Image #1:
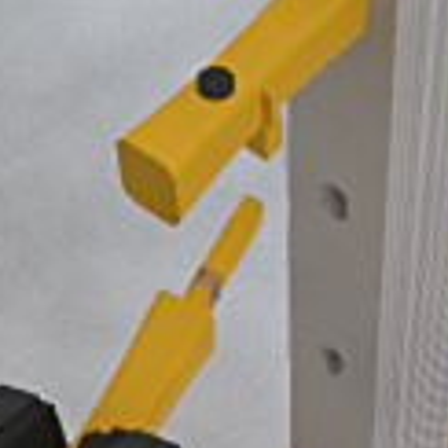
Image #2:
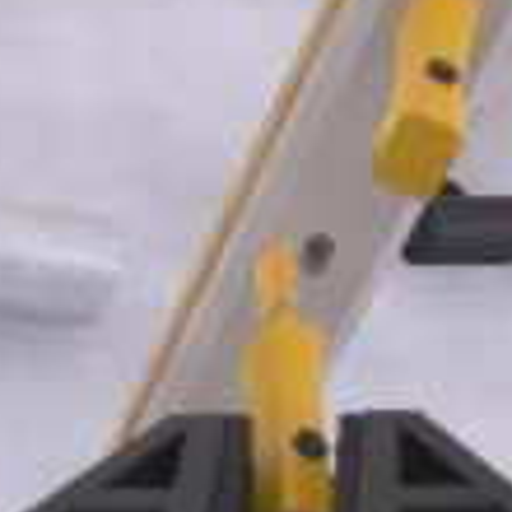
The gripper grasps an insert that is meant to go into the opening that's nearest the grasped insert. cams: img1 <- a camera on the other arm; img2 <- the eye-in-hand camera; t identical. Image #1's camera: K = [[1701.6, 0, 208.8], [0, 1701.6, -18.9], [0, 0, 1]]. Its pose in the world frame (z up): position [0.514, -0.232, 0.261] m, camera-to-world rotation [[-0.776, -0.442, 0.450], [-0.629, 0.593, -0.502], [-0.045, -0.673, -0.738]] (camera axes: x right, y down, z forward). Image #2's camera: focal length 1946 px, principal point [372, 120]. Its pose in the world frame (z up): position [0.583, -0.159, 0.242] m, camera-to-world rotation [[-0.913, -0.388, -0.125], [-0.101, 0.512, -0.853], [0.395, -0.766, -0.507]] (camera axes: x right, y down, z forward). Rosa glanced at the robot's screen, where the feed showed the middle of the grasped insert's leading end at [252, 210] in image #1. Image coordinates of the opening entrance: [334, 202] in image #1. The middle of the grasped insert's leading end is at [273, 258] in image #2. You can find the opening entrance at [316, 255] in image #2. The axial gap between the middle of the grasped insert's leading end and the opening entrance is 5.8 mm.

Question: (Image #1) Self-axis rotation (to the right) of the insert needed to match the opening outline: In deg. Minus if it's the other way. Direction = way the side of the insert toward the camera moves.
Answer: -4
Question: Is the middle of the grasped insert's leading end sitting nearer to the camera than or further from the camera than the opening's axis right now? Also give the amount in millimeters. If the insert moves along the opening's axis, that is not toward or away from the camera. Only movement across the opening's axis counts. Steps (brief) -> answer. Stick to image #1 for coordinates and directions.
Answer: Image #1: tip at [252, 210], opening at [334, 202]
Image #2: tip at [273, 258], opening at [316, 255]
Let g be the gap along the axis, d the offset away from image #1's camera, and s the offset to the right in image #1
s ≈ -4.5 mm
In image #1 it looks 5.0 mm out along the axis: 0.88 g + 0.47 d + 0.01 s = 5.0
In image #2 it looks -3.5 mm across the axis (right is positive): -0.58 d + 0.81 s = -3.5
Solving: g = 5.9 mm, d = -0.3 mm
Final answer: nearer, 0.3 mm
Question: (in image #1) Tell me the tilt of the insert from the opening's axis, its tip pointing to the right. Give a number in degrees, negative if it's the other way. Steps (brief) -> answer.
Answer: Tip at [252, 210]
20 mm back along its center line: [134, 406]
If it were straight, that would be at [91, 383]
The difference has a component of 48.2 px to the right
At about 13.3 px/mm, that's 48.2 / 13.3 = 3.6 mm
Its tail end leans asin(3.6 / 20) = 10° that way, so its tip points to the left
Final answer: -10
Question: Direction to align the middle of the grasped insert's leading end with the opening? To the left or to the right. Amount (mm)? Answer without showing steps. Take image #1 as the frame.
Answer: right, 4.5 mm
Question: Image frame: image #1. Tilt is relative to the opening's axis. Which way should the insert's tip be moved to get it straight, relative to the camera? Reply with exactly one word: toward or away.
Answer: toward
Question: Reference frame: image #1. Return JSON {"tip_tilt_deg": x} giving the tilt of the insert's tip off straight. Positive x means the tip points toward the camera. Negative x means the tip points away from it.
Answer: {"tip_tilt_deg": -5}
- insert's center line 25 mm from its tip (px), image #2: [290, 467]
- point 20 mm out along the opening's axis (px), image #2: [284, 397]
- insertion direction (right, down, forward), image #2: [0.10, -0.51, 0.85]
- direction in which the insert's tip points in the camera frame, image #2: [-0.09, -0.57, 0.82]
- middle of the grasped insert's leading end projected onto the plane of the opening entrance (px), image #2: [282, 220]
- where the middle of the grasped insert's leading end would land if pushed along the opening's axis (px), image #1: [295, 164]
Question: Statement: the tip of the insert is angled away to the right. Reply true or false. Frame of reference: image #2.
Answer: false
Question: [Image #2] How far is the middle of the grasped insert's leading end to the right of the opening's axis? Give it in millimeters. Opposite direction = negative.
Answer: -3.6
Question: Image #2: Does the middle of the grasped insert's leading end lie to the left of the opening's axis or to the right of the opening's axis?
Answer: left
